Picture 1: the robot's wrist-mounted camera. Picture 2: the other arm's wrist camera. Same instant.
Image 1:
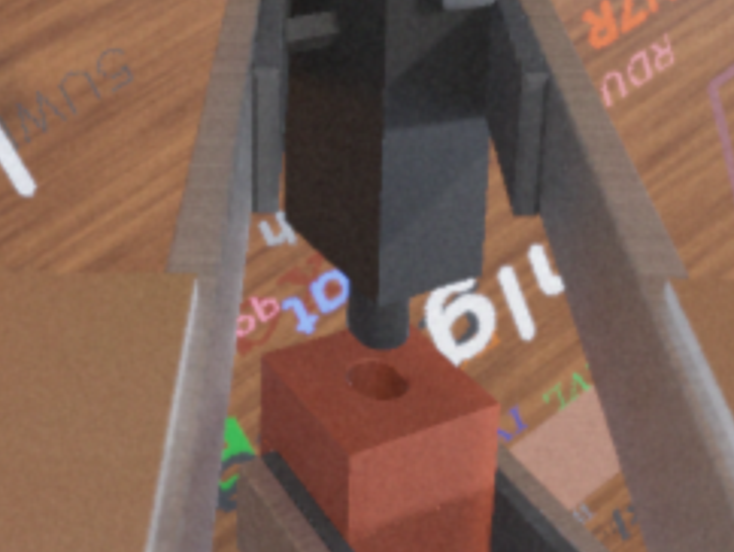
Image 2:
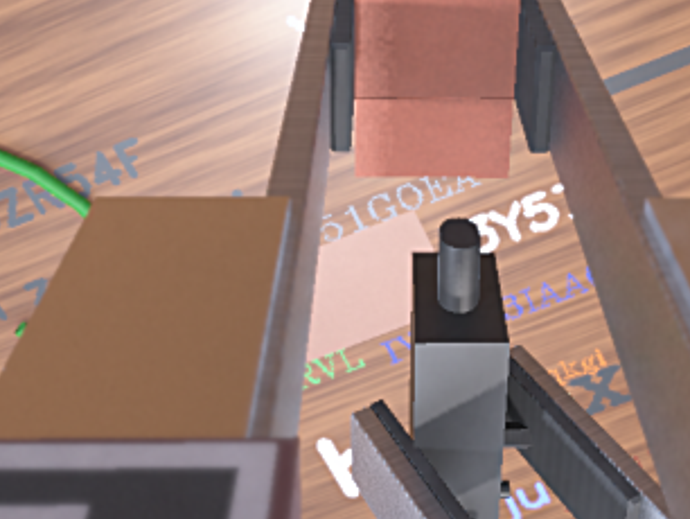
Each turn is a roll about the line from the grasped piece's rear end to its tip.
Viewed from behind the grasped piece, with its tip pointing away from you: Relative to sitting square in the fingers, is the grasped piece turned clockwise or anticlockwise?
Anticlockwise
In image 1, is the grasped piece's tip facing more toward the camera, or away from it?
Away
